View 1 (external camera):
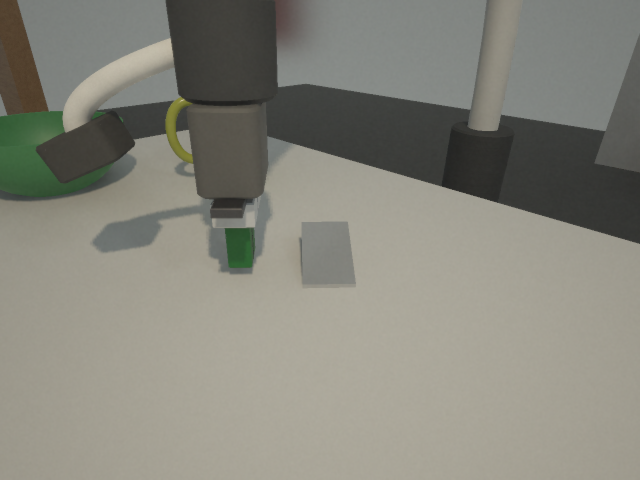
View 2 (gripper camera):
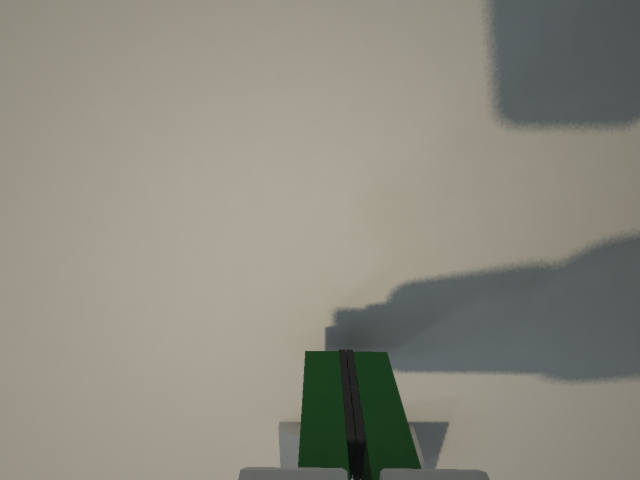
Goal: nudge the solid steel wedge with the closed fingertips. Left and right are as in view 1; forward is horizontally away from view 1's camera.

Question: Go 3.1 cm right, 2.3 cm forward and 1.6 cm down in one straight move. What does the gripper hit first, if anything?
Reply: The table
